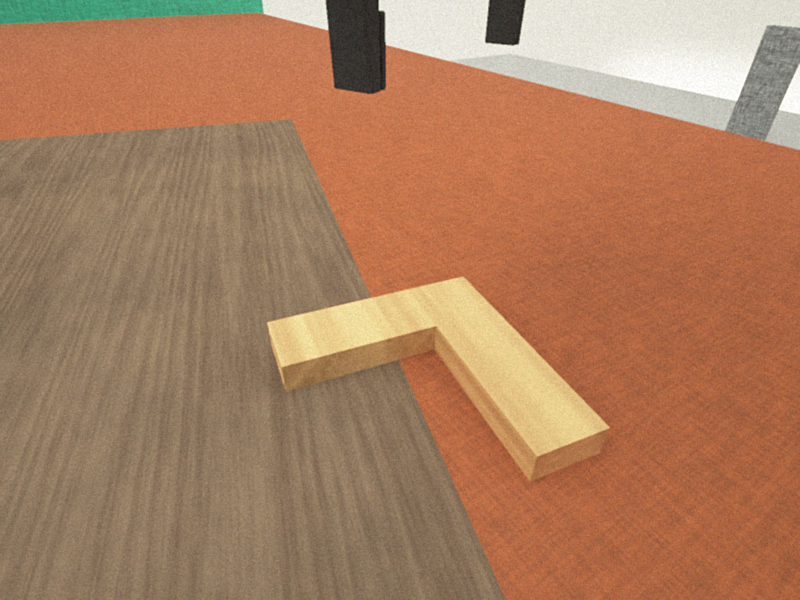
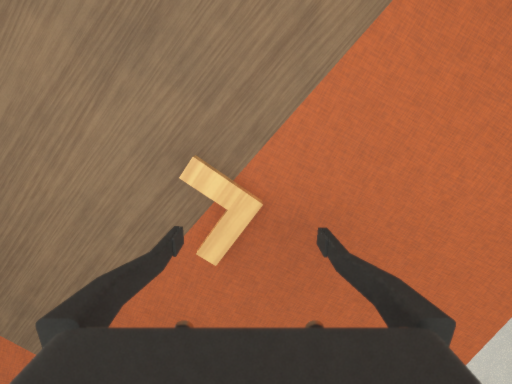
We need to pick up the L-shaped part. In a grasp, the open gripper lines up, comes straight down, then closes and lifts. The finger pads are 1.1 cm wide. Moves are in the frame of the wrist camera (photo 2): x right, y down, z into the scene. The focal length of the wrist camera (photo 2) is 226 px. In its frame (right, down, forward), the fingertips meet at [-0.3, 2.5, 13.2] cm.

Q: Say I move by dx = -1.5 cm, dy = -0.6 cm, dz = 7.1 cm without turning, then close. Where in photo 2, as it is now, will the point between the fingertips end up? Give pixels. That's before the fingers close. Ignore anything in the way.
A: [236, 213]

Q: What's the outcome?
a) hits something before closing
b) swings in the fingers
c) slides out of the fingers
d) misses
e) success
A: d

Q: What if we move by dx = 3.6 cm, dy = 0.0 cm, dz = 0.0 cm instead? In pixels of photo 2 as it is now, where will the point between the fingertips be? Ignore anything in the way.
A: [312, 235]

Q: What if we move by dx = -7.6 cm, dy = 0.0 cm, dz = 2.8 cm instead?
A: [145, 227]

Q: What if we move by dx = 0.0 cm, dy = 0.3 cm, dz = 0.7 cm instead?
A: [251, 238]

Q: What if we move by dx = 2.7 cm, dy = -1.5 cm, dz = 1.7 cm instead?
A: [291, 208]
